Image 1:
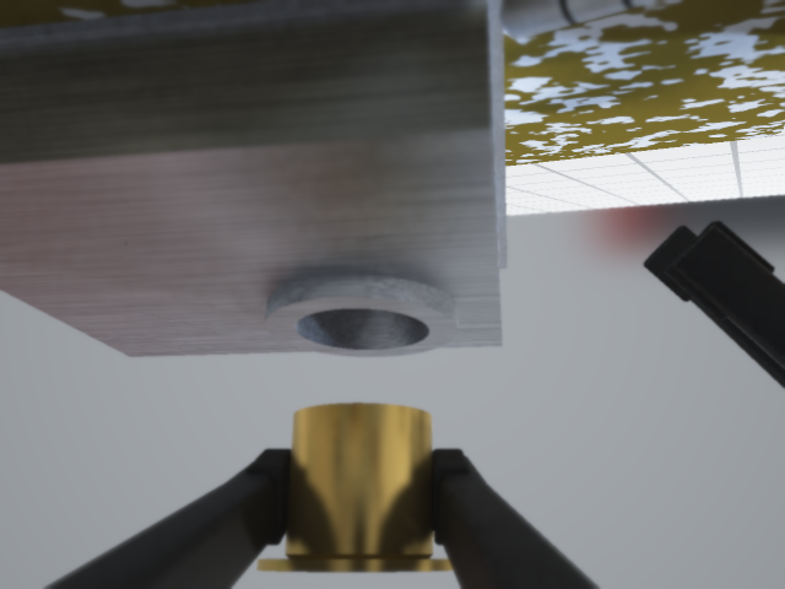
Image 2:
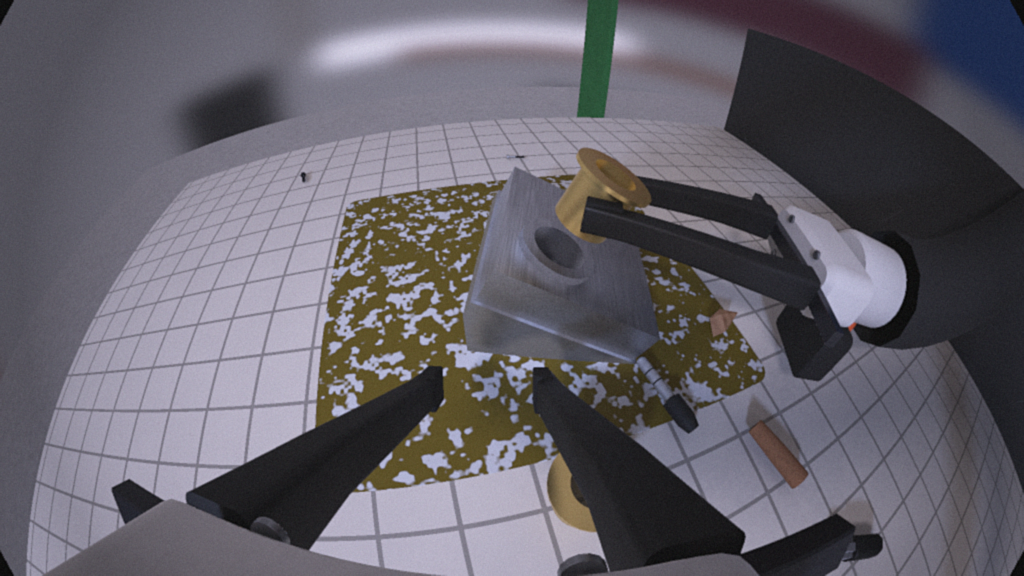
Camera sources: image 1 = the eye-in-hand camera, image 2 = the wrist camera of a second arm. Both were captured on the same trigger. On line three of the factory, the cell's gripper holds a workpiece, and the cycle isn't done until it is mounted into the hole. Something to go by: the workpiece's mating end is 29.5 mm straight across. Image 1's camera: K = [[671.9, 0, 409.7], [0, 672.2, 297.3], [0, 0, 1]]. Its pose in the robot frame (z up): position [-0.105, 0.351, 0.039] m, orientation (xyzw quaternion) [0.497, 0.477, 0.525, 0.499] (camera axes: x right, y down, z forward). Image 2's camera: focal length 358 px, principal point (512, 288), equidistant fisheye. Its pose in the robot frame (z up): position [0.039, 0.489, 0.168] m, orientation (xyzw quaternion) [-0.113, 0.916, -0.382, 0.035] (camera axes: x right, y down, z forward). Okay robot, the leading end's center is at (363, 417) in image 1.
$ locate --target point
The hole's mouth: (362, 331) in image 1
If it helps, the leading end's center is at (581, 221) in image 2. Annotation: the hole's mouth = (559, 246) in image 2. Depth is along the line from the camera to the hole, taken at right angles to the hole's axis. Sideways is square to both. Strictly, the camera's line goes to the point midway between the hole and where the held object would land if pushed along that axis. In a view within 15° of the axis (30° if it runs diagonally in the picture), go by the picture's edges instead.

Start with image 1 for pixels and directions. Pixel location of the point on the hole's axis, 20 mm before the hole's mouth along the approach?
(359, 419)
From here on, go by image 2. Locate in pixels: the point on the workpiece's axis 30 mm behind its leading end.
(615, 174)
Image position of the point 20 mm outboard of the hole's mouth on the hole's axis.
(580, 219)
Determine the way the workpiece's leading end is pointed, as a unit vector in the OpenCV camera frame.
[-0.42, 0.61, 0.67]
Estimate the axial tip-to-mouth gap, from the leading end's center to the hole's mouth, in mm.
20 mm
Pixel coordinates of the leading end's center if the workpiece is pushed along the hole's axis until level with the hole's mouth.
(561, 248)
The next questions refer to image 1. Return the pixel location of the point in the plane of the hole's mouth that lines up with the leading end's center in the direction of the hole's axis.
(366, 329)
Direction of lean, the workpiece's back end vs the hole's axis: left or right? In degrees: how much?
Right, 1°
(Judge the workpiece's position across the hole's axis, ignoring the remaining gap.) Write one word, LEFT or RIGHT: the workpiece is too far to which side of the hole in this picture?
RIGHT
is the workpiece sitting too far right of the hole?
yes
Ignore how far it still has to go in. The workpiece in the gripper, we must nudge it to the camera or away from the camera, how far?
Away from the camera, 1 mm.
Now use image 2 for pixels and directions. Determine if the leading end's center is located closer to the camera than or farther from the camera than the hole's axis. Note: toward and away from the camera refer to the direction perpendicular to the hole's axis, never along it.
Closer
